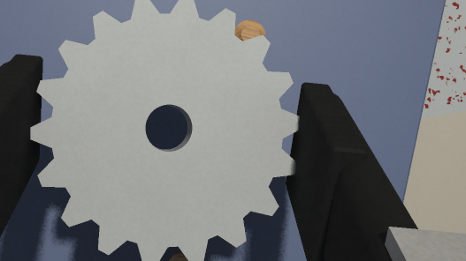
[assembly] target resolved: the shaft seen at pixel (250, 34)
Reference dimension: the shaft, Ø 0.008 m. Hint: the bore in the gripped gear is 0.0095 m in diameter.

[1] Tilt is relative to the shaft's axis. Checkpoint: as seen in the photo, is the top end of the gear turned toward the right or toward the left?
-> right
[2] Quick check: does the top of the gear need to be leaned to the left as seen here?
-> Yes.
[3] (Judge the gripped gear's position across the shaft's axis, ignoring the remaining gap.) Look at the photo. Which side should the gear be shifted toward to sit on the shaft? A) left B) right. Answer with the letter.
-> B
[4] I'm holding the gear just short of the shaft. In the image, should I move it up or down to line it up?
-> up
